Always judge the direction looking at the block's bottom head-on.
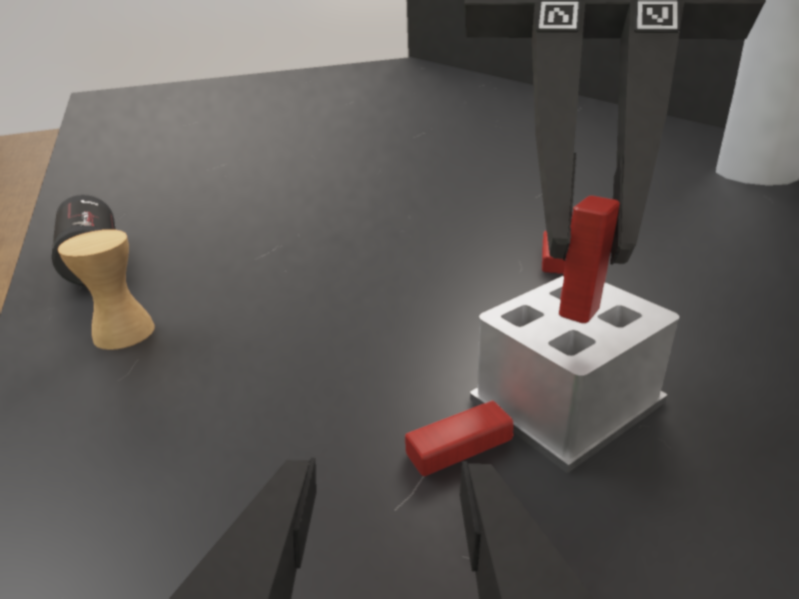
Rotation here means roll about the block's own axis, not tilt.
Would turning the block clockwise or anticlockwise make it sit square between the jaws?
clockwise
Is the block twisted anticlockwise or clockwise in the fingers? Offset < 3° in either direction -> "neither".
anticlockwise
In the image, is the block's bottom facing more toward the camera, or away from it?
away
